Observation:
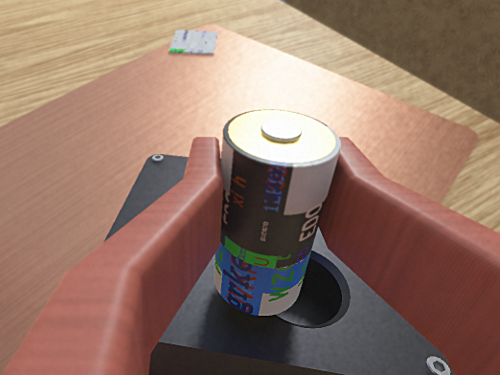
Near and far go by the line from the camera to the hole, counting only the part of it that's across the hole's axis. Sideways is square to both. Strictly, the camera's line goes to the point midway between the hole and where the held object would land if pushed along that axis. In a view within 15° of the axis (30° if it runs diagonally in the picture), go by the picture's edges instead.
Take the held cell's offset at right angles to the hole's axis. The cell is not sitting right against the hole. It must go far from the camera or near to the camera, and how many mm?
Far from the camera, by 9 mm.
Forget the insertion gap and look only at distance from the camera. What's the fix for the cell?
Move it away from the camera.
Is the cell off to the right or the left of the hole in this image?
The left
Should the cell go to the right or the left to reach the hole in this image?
The right
